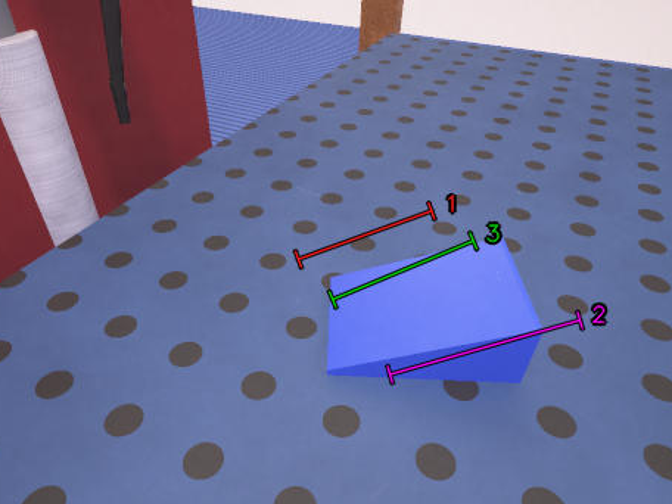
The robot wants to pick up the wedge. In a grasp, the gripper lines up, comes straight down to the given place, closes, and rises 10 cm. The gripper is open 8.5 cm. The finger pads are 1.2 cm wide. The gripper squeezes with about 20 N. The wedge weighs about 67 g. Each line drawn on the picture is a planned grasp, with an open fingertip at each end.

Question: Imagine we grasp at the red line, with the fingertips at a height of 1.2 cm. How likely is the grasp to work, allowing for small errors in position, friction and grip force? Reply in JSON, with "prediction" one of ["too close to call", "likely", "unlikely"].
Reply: {"prediction": "unlikely"}
